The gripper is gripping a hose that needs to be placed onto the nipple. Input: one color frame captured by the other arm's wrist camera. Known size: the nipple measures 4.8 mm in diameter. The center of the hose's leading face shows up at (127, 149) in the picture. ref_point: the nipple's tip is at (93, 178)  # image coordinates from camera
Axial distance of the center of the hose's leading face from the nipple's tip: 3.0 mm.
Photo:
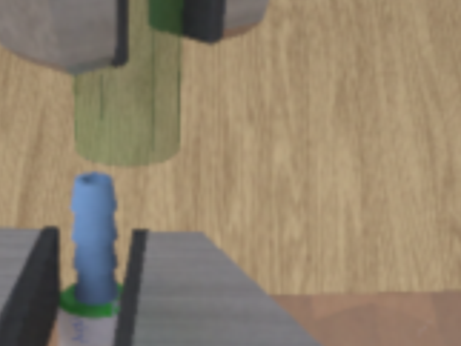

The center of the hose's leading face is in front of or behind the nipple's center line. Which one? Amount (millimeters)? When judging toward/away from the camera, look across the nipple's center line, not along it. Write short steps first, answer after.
Leading end at (127, 149), nipple at (93, 178)
Gap along the axis ≈ 3.0 mm
Pushed straight on, it lands at (127, 177)
Its miss has a component of 0.9 px away from the viewer
Scale that way ≈ 3.65 px/mm
Offset = 0.9 / 3.65 = 0.2 mm
=> 0.2 mm behind
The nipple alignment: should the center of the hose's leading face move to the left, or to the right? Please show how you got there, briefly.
Leading end at (127, 149), nipple at (93, 178)
Gap along the axis ≈ 3.0 mm
Pushed straight on, it lands at (127, 177)
Its miss has a component of 34.1 px to the right
Scale that way ≈ 9.94 px/mm
Offset = 34.1 / 9.94 = 3.4 mm
=> Left
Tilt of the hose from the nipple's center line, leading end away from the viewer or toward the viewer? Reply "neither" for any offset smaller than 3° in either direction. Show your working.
If it were straight, the hose would be seen about 70° from end-on
It's seen about 70° from end-on
Its rear end leans 70 - 70 = 0°
=> neither
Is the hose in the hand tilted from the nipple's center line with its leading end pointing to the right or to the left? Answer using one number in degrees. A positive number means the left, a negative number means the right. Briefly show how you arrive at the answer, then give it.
Leading end at (127, 149)
10 mm back along its center line: (127, 49)
If it were straight, that would be at (127, 49)
The difference has a component of 0.0 px to the right
At about 10.53 px/mm, that's 0.0 / 10.53 = 0.0 mm
Its rear end leans asin(0.0 / 10) = 0° that way
=> 0
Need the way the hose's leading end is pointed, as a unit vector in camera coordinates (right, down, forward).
[-0.01, 0.88, 0.47]
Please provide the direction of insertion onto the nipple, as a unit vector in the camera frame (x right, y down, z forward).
[-0.01, 0.88, 0.47]
